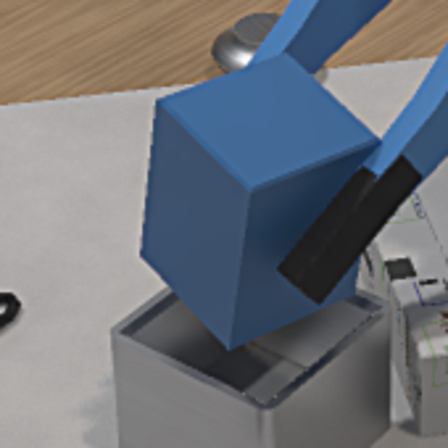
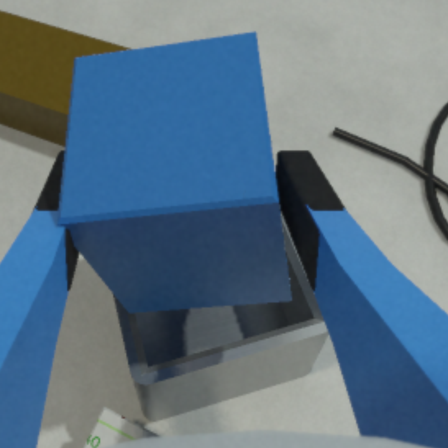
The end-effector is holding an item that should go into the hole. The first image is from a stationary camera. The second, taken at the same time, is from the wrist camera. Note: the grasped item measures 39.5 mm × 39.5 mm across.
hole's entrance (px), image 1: (251, 319)
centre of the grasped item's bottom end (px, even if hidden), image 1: (247, 277)
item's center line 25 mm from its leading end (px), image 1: (257, 204)
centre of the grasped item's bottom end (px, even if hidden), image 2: (205, 232)
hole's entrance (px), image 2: (206, 260)
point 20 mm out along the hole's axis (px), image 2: (207, 226)
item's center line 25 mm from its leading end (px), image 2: (188, 187)
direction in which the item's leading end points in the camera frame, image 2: [0.21, 0.58, 0.79]
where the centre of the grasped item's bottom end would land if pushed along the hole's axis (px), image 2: (205, 256)
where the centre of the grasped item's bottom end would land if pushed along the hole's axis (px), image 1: (248, 321)

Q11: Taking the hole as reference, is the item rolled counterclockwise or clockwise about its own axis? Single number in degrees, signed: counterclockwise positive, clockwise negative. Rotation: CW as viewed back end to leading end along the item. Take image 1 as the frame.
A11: -15

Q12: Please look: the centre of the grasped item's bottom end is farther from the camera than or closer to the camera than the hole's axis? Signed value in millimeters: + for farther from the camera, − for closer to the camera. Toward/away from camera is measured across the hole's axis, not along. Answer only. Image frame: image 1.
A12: -1.0

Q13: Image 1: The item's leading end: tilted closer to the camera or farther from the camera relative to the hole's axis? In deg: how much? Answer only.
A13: 6° farther

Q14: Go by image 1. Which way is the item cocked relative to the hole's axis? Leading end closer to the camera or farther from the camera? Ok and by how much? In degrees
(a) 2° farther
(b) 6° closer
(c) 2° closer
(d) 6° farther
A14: d

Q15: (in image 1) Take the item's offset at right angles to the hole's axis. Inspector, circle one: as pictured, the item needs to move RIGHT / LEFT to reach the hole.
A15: Right
